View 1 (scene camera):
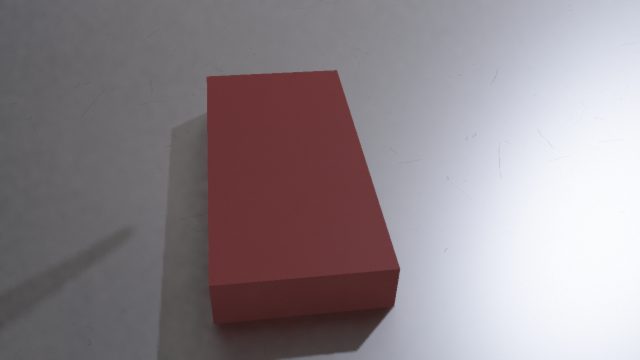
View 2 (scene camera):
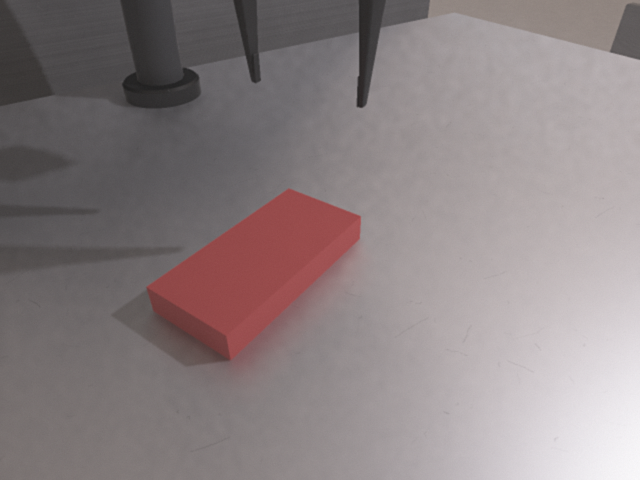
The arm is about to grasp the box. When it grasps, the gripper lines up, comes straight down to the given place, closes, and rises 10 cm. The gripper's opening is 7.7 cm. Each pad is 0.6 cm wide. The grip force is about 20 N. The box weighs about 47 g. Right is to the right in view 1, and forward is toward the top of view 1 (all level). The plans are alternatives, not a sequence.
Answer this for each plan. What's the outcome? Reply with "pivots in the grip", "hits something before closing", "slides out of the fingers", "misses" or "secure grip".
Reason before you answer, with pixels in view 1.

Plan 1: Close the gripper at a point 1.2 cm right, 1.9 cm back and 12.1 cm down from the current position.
Open fingertips: (205, 171) and (353, 156)
Their height above the table: -1.6 cm
Way in: a finger hits the table at (354, 129).
Answer: hits something before closing

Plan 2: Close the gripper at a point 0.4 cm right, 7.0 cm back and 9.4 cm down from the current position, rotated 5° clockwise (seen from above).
Open fingertips: (163, 194) and (346, 185)
Their height above the table: 1.1 cm
Way in: a finger hits the box at (348, 164).
Answer: hits something before closing

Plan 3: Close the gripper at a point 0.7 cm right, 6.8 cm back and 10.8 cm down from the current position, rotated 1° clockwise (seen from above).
Open fingertips: (173, 218) and (347, 200)
Their height above the table: -0.3 cm
Way in: a finger hits the box at (352, 155).
Answer: hits something before closing

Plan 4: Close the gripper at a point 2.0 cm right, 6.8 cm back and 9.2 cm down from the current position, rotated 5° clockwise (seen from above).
Open fingertips: (202, 187) and (383, 178)
Their height above the table: 1.3 cm
Way in: clear.
The fingers overlap it by 0.8 cm from their tips.
Width at the pads: 6.6 cm
Once gripped, the pads press on it head-on.
Weight: about 47 g
Center of mass: (286, 174), 0.9 cm horizontally from the middle of where it's gripped
The pads can hold that.
Answer: secure grip

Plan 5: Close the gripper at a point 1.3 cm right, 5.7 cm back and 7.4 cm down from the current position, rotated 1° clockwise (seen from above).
Open fingertips: (184, 140) and (366, 125)
Their height above the table: 3.1 cm
Way in: clear.
Between the pads: nothing. They close 1.0 cm short of it.
Answer: misses

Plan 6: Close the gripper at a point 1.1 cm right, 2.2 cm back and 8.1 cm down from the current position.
Open fingertips: (194, 109) and (357, 95)
Their height above the table: 2.3 cm
Way in: clear.
Between the pads: nothing. They close 0.3 cm short of it.
Answer: misses
